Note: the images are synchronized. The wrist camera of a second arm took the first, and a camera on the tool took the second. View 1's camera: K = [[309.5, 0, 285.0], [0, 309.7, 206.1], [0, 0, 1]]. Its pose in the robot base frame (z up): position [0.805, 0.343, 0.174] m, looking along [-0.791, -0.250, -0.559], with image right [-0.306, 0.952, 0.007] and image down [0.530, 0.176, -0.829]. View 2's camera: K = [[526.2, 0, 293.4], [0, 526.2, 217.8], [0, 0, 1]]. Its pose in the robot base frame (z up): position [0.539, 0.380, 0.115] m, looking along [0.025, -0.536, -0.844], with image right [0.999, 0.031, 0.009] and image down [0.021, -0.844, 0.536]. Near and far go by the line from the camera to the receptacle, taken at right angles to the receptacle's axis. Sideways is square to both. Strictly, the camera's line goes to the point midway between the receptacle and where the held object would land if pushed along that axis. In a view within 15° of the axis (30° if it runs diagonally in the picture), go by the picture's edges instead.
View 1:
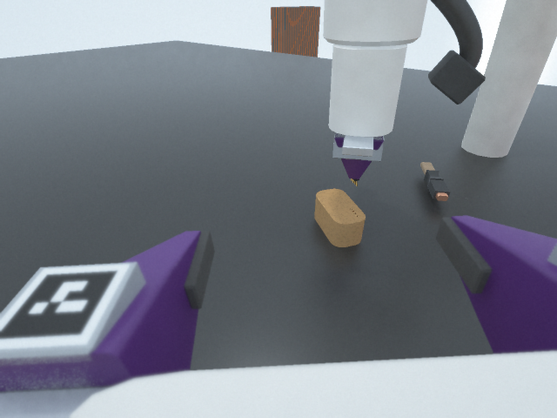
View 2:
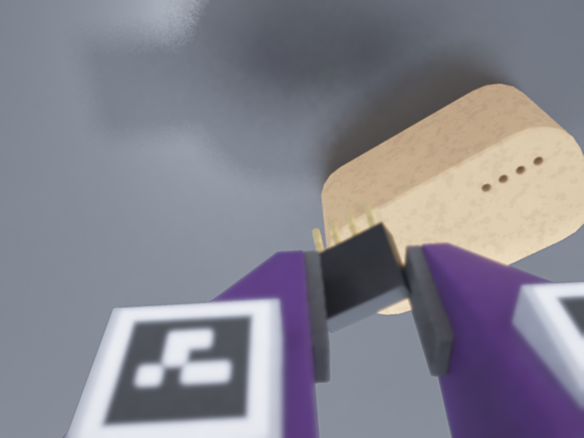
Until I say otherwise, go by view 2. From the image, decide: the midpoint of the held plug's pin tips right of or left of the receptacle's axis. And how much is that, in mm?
Left, 31.8 mm
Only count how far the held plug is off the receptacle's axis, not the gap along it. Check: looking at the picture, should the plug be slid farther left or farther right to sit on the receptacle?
Farther right
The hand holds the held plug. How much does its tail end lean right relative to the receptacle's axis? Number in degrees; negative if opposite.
1
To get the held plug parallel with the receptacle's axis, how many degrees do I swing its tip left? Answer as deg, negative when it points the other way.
-1
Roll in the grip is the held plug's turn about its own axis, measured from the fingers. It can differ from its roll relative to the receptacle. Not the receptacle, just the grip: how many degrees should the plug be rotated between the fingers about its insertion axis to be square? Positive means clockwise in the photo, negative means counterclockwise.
29°
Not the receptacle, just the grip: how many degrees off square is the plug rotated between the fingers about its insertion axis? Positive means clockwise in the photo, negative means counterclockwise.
-29°
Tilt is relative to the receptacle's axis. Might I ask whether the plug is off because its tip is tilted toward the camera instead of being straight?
Yes
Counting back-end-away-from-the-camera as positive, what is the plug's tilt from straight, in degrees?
15 degrees
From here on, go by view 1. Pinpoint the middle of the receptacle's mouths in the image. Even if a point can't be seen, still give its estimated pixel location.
[353, 212]
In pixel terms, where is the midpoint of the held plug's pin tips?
[354, 183]
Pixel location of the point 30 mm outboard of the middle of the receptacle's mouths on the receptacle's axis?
[358, 181]
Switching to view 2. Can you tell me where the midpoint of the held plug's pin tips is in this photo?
[340, 218]
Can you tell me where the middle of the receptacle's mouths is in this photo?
[512, 175]
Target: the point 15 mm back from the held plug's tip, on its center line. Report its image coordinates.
[358, 283]
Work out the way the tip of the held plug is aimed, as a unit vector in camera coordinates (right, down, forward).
[-0.14, -0.71, 0.69]
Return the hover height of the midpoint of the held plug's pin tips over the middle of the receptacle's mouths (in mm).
8.8 mm
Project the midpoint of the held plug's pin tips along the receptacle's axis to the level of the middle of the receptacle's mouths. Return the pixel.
[336, 194]
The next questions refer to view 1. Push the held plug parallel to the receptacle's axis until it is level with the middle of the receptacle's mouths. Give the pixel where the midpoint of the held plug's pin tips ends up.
[353, 191]
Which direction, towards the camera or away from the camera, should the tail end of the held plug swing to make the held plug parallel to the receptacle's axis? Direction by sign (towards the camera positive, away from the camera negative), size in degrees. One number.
-8
